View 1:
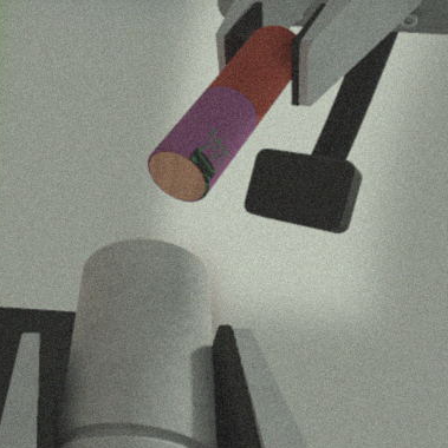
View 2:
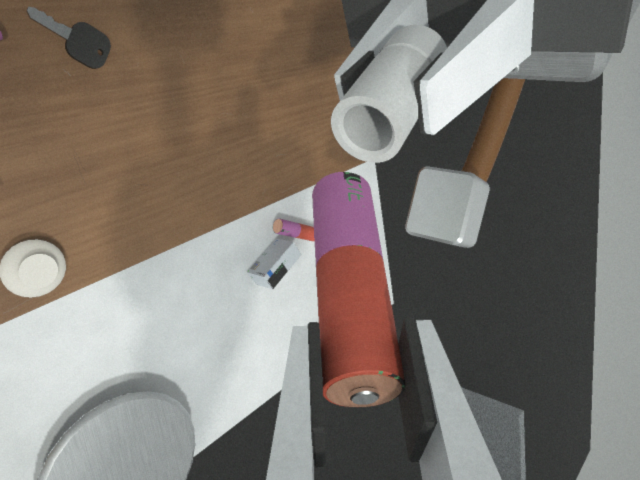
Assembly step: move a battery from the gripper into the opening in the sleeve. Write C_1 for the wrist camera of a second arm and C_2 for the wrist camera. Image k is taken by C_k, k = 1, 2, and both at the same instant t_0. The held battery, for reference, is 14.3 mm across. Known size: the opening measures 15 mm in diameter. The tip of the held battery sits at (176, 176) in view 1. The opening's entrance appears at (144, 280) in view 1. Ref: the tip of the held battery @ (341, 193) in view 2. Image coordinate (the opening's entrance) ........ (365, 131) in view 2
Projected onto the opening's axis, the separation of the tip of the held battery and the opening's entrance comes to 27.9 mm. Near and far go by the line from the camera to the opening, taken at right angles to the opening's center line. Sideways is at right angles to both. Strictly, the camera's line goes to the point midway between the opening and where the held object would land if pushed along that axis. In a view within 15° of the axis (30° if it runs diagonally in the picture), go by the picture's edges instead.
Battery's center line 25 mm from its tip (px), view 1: (230, 108)
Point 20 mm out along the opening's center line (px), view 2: (336, 173)
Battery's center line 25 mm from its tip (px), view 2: (350, 275)
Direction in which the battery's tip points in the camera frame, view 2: [-0.05, -0.74, 0.67]
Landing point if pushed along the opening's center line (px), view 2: (382, 130)
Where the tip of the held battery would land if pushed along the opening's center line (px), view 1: (175, 285)

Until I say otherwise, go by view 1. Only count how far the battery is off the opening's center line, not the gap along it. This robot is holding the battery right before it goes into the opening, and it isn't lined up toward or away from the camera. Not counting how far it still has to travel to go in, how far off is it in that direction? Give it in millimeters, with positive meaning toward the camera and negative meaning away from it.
-1 mm

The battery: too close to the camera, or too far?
Too far

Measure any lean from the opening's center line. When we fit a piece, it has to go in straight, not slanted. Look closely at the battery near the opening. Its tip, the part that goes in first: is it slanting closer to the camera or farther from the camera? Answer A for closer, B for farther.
B

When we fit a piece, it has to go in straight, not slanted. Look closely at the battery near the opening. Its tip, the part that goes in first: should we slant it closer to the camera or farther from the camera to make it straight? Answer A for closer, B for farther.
A

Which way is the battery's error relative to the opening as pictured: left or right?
Right

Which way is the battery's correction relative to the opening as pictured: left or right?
Left
